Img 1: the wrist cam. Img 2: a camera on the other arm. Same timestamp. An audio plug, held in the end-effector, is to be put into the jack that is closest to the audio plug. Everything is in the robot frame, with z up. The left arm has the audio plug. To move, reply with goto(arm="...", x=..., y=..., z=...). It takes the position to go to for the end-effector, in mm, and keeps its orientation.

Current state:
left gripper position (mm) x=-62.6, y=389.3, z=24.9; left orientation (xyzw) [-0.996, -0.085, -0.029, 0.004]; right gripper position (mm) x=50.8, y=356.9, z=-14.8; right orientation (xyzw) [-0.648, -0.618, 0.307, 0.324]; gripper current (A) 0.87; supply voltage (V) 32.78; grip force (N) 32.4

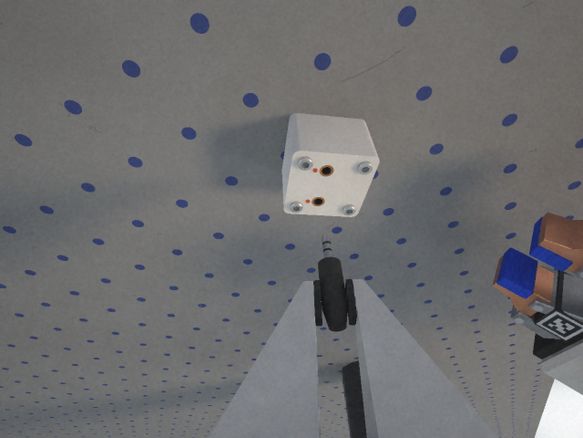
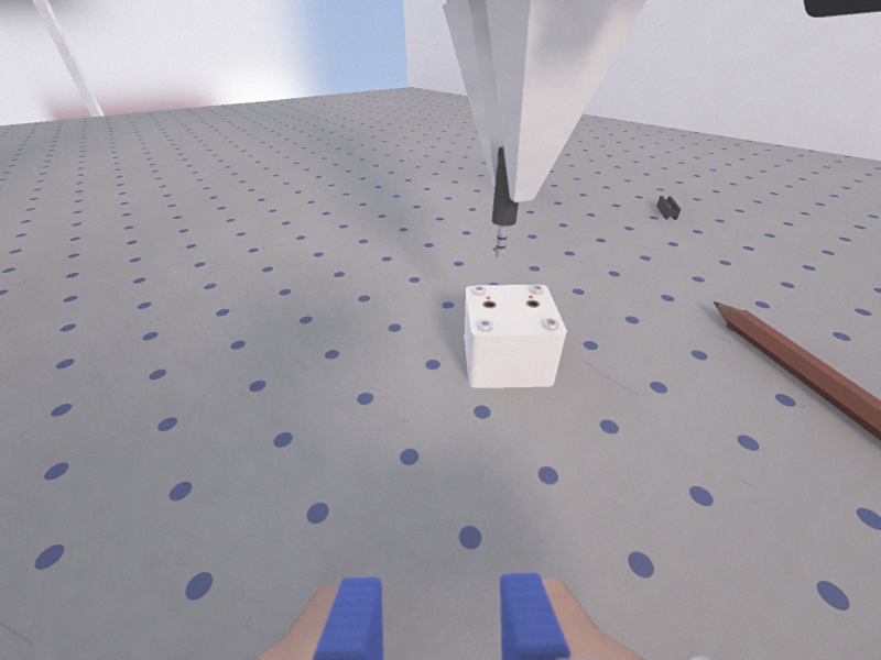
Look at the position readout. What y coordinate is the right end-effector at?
356.9 mm
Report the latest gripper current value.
0.87 A
